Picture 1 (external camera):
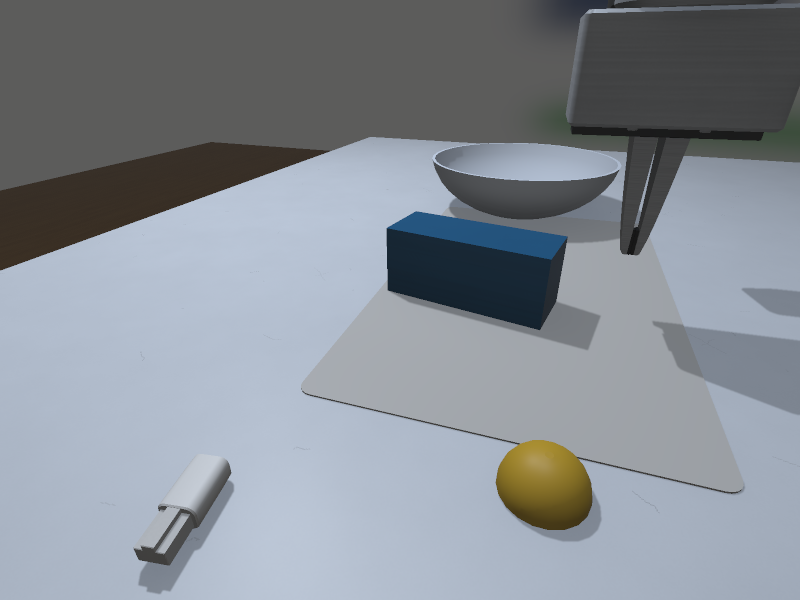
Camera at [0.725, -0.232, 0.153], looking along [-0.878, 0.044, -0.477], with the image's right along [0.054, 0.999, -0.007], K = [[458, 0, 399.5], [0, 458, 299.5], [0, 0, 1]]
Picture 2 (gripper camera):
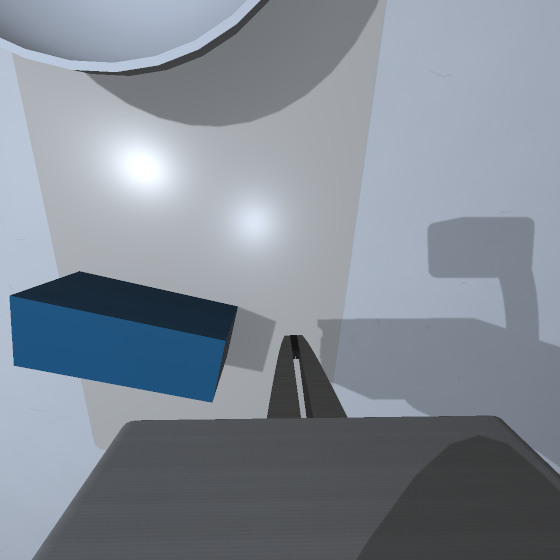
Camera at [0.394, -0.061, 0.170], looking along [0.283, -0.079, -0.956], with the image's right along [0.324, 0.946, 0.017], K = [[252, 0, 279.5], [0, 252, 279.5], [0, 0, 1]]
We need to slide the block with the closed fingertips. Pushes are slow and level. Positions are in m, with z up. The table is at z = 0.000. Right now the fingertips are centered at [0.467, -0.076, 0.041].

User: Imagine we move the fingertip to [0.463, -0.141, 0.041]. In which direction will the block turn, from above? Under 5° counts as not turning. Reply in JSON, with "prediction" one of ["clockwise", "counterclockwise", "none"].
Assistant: {"prediction": "clockwise"}

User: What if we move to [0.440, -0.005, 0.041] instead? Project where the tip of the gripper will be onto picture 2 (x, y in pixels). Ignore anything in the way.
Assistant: [406, 255]
